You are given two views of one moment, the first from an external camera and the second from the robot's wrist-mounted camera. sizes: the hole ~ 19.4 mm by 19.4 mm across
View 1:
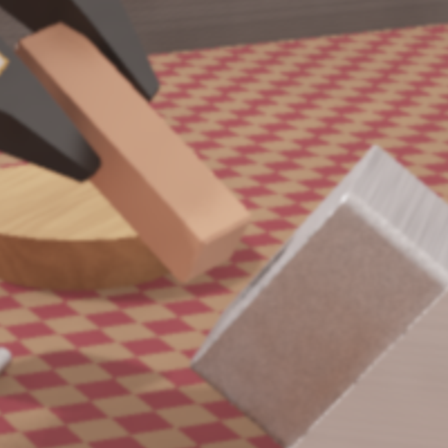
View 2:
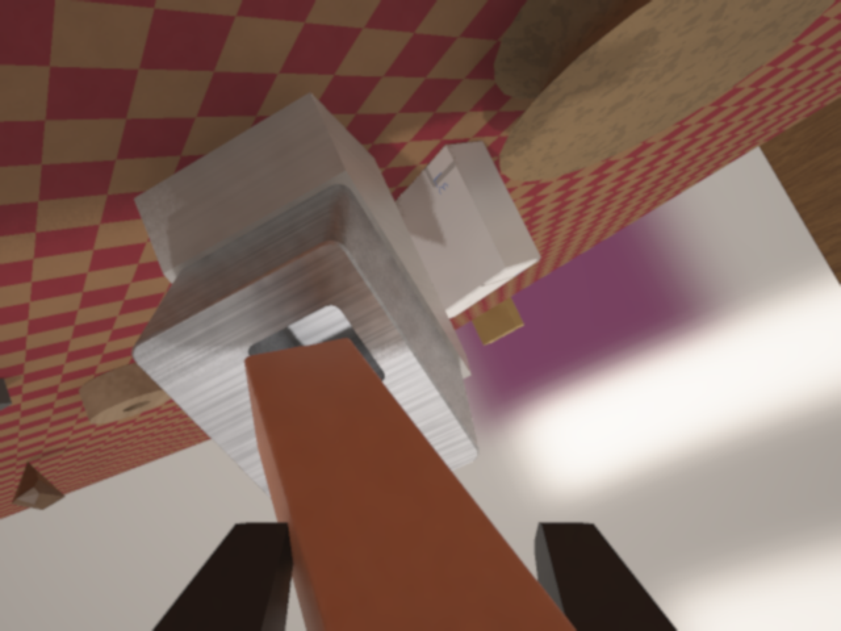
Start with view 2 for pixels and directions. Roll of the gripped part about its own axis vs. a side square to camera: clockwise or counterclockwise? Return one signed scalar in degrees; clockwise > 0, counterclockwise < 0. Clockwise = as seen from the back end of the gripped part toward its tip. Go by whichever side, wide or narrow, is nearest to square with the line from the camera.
16.1
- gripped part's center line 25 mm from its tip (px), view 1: (152, 179)
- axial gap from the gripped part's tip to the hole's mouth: 11.6 mm
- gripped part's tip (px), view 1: (218, 251)

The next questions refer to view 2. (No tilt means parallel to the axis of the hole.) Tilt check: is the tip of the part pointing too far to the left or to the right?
left

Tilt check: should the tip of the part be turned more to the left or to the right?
right
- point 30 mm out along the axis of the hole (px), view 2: (302, 486)
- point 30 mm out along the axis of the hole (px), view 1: (167, 193)
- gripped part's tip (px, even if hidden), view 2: (302, 392)

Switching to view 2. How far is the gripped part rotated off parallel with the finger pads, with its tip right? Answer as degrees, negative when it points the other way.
-21.5
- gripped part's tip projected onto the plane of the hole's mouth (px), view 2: (309, 352)

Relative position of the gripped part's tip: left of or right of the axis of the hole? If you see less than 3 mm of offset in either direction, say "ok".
ok

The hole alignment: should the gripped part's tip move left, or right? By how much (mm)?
1.9 mm right
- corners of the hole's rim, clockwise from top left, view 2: (243, 349), (334, 302), (389, 378), (303, 419)
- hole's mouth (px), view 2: (318, 364)
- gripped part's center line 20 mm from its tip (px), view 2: (332, 454)
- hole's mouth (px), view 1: (262, 273)

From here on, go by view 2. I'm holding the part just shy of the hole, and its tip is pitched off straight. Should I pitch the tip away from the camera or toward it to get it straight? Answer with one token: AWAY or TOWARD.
TOWARD
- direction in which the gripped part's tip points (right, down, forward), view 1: [0.58, 0.71, -0.39]

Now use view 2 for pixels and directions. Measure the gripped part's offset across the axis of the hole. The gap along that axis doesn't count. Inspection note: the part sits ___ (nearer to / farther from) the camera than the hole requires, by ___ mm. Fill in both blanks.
Nearer to, 2.3 mm

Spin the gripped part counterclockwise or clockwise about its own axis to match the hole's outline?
counterclockwise

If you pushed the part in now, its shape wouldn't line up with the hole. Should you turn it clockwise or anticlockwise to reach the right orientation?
Turn it anticlockwise.
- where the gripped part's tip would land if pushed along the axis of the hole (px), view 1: (254, 282)
